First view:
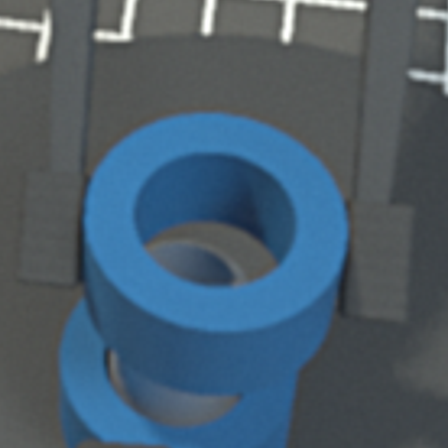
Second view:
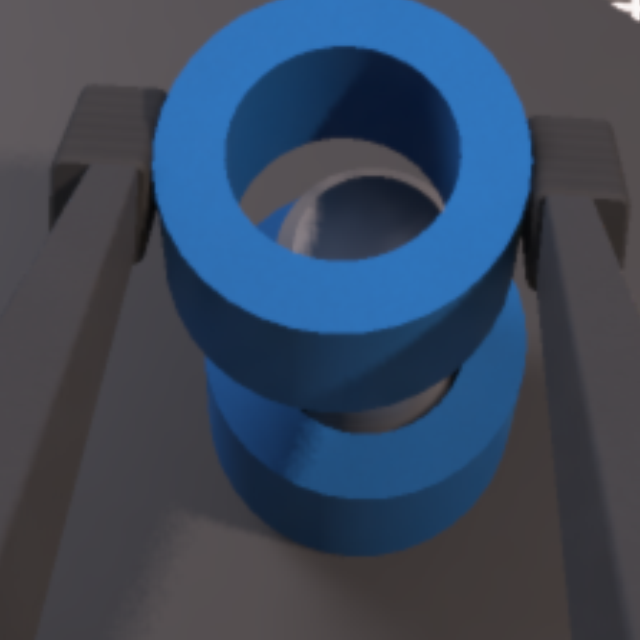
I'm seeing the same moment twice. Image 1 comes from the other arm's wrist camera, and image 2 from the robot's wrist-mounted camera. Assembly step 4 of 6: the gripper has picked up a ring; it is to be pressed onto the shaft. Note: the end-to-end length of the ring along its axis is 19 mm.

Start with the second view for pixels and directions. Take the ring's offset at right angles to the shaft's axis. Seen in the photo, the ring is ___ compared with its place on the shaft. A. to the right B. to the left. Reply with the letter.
B
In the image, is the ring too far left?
Yes
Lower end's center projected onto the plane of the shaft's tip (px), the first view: (206, 294)
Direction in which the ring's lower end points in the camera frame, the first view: [0.09, 0.65, 0.75]
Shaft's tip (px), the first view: (182, 291)
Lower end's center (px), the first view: (206, 287)
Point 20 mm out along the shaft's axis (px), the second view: (381, 158)
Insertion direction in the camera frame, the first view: [0.11, 0.65, 0.75]
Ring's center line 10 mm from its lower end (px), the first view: (210, 252)
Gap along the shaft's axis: 2.2 mm
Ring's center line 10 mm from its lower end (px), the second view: (342, 193)
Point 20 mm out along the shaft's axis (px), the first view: (187, 220)
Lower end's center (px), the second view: (341, 237)
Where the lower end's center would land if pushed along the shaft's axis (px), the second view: (340, 246)
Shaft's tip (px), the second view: (373, 249)
